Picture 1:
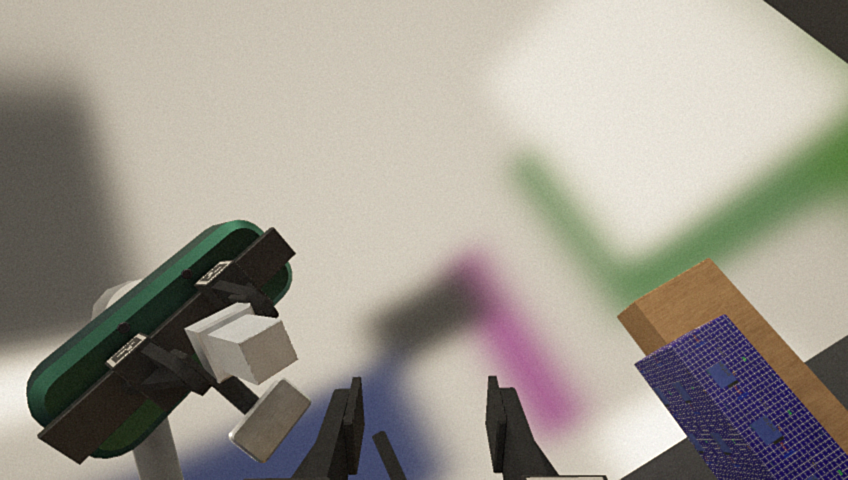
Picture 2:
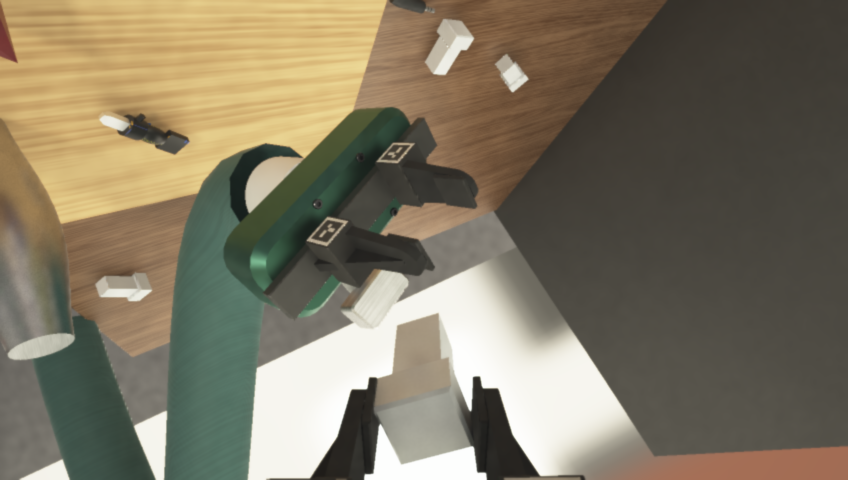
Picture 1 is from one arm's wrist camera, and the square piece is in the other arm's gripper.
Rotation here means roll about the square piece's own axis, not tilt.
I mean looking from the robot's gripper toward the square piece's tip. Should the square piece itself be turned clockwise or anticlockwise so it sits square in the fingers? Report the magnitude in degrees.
Clockwise, 19.0°

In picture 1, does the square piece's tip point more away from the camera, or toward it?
Toward

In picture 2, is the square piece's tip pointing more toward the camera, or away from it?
Away

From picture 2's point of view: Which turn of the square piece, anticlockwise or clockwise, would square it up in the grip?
Clockwise
